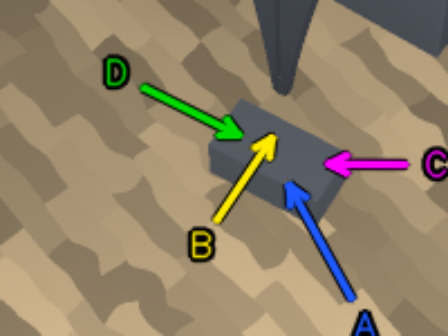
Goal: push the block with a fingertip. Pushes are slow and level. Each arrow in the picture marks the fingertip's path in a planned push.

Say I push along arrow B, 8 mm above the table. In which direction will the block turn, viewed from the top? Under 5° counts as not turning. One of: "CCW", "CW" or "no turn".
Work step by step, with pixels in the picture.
The push goes from [216, 220] to [272, 137].
In the picture, it goes mostly up.
The center of mass is at [278, 162]. Projected to the push's height, it's at [278, 167].
The push's line passes left of the center of mass.
Pushing up, left of the center of mass, turns it clockwise.
Answer: CW
